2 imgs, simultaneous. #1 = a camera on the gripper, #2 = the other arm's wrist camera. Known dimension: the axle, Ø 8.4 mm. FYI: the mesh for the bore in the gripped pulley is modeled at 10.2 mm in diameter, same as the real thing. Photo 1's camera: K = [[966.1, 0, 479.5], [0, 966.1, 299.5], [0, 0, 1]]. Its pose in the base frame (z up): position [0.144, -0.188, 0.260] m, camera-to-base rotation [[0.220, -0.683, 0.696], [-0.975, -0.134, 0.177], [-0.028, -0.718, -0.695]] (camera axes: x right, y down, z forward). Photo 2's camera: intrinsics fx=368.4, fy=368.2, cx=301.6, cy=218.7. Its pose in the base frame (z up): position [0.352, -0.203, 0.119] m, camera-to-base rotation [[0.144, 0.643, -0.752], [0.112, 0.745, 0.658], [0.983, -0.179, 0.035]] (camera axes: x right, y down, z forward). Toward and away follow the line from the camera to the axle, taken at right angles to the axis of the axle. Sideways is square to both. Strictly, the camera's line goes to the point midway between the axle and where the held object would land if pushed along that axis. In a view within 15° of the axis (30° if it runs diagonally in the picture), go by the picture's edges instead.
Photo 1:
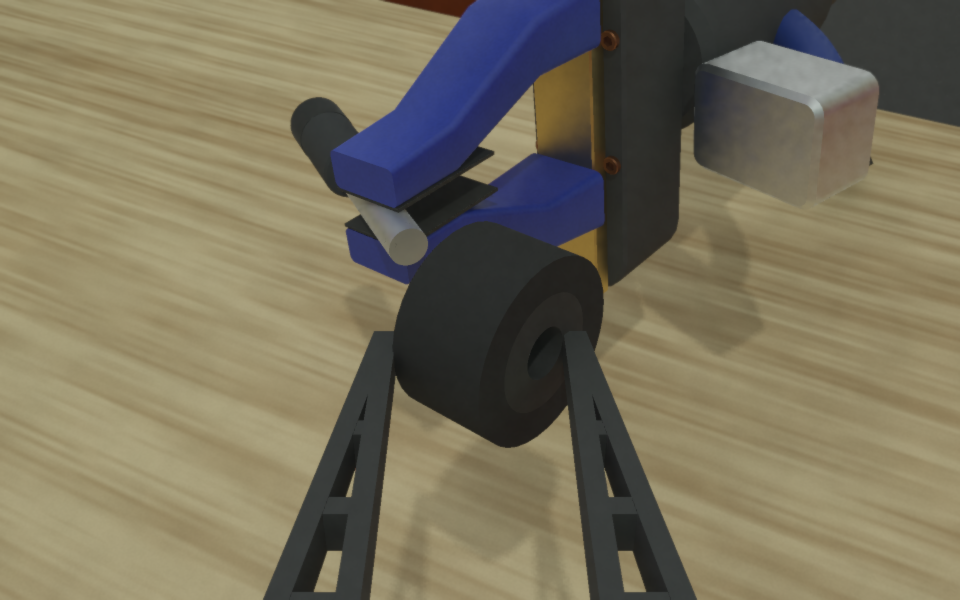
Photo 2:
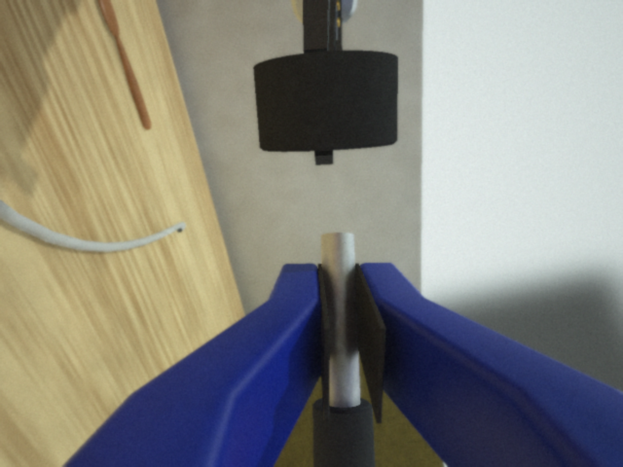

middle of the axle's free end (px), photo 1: [408, 247]
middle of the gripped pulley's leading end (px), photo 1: [458, 312]
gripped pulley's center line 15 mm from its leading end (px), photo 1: [521, 342]
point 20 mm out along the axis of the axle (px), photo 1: [444, 295]
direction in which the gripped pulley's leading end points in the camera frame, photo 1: [-0.76, -0.34, 0.55]
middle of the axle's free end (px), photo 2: [337, 235]
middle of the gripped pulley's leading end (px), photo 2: [327, 146]
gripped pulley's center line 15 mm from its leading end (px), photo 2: [325, 87]
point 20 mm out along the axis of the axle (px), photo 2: [335, 161]
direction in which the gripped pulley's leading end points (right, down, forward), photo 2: [0.05, 0.97, 0.24]
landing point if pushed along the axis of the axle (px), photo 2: [329, 234]
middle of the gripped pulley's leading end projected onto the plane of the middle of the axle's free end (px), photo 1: [414, 253]
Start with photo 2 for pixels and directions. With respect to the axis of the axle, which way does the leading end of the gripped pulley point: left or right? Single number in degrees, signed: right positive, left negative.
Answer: 0
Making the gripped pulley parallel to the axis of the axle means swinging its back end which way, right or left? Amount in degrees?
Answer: 0°
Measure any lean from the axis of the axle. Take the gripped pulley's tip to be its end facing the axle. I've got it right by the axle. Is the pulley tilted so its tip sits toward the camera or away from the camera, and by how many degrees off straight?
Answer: Tip away from the camera, 27°
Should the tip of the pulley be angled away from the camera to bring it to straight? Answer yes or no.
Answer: no
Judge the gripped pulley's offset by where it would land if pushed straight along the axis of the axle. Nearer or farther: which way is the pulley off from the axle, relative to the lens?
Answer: Nearer
